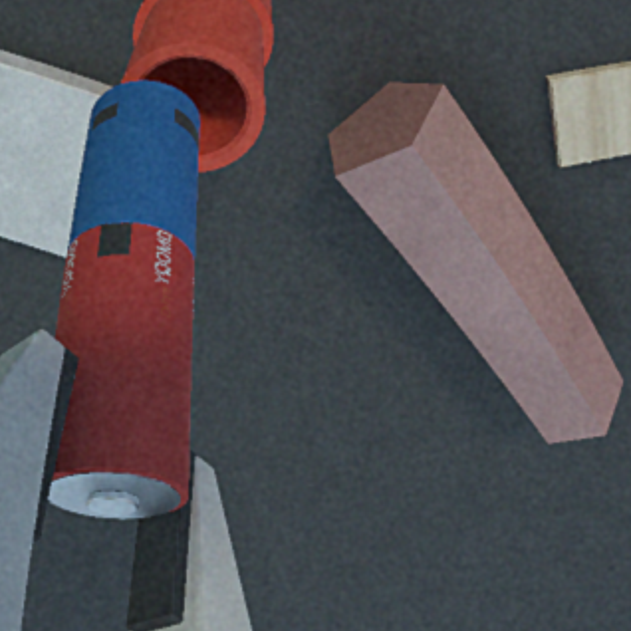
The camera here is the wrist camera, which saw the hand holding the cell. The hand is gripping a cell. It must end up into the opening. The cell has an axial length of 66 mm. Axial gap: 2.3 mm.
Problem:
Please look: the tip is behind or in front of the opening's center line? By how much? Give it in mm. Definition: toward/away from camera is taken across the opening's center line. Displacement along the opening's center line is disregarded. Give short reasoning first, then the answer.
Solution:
Tip at (145, 120), opening at (190, 110)
Gap along the axis ≈ 2.3 mm
Pushed straight in, it lands at (146, 114)
Its miss has a component of 13.0 px away from the viewer
Scale that way ≈ 5.2 px/mm
Offset = 13.0 / 5.2 = 2.5 mm
Answer: 2.5 mm behind

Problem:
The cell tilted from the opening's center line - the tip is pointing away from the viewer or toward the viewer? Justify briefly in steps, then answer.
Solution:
Tip at (145, 120)
50 mm back along its center line: (120, 387)
If it were straight, that would be at (94, 321)
The difference has a component of 69.9 px away from the viewer
At about 5.71 px/mm, that's 69.9 / 5.71 = 12.2 mm
Its back end leans asin(12.2 / 50) = 14° that way, so its tip points toward the viewer
Answer: toward
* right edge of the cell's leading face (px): (199, 128)
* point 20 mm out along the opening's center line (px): (180, 169)
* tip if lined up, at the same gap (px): (189, 116)
